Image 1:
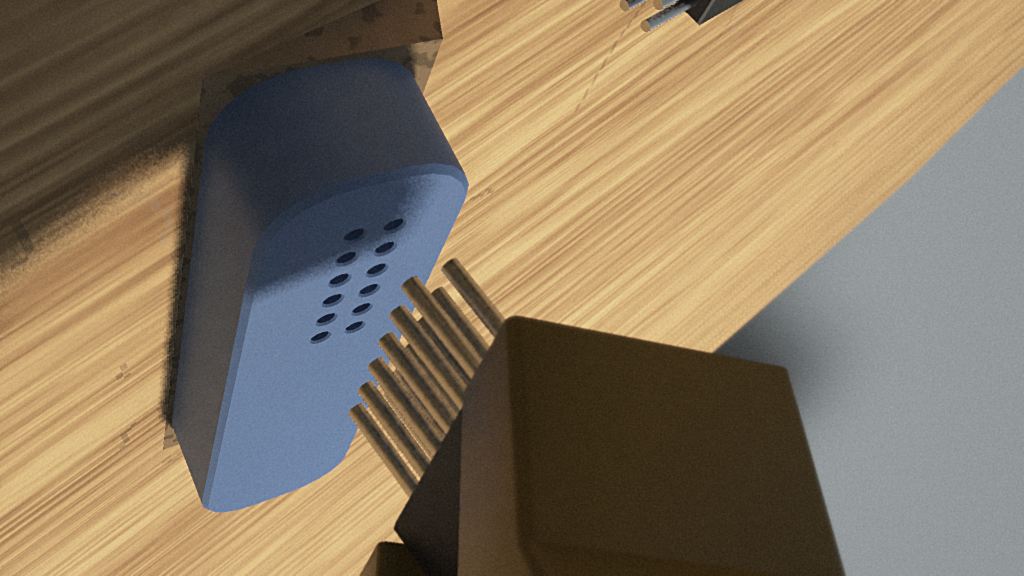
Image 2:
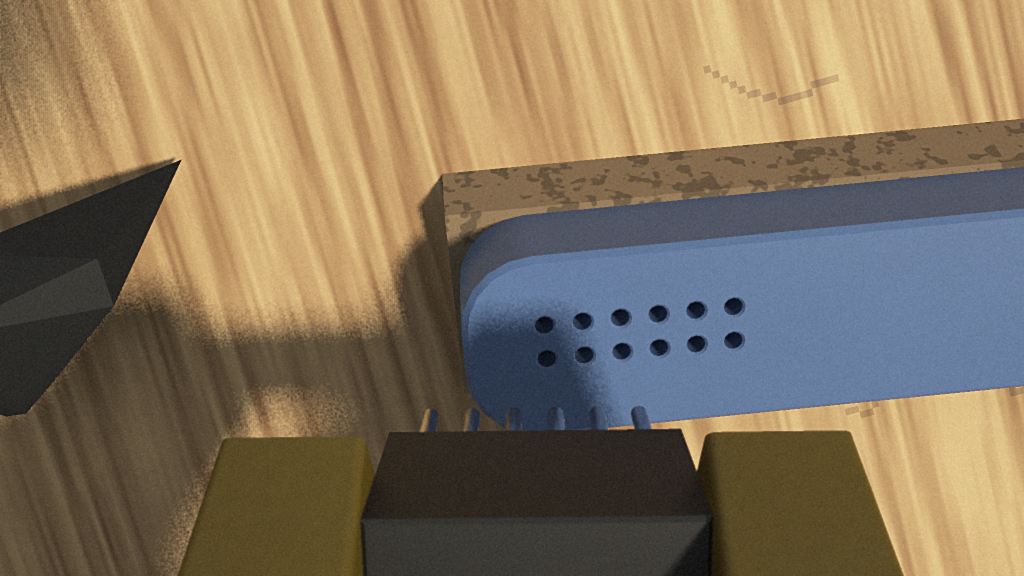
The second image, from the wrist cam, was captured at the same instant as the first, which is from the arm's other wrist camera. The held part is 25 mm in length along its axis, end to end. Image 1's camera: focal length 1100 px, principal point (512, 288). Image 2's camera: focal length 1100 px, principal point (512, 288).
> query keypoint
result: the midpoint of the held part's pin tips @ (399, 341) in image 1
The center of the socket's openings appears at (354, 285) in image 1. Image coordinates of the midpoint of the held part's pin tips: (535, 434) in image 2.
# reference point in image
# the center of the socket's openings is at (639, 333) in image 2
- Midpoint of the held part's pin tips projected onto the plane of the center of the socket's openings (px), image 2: (526, 374)
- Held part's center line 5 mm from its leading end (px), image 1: (438, 393)
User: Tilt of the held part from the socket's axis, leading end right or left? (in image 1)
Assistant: Left
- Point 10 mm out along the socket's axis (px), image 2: (659, 386)
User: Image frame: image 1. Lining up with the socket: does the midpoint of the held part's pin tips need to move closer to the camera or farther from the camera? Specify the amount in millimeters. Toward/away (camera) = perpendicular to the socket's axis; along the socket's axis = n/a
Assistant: 11.2 mm farther
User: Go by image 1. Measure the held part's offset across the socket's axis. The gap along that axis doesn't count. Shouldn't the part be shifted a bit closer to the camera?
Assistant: No
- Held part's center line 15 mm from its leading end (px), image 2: (536, 511)
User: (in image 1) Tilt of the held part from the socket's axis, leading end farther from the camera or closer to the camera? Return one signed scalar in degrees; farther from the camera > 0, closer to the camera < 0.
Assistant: -1
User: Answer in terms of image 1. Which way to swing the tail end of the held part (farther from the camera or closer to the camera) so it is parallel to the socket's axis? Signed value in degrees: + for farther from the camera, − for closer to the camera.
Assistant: -1
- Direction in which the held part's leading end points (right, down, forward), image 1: [-0.60, -0.74, 0.30]
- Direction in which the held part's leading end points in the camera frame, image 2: [0.01, -0.24, 0.97]
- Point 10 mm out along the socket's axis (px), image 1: (401, 384)
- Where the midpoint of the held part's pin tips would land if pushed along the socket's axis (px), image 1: (344, 226)
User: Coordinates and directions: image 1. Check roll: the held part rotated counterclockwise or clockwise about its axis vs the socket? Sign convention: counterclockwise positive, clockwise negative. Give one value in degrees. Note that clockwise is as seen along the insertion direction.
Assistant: -4
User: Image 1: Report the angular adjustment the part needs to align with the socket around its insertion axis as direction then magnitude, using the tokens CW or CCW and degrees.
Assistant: CCW 4
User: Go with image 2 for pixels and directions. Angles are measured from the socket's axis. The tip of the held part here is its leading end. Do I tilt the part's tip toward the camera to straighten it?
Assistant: Yes.
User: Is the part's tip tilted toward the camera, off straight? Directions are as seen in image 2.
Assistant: No.
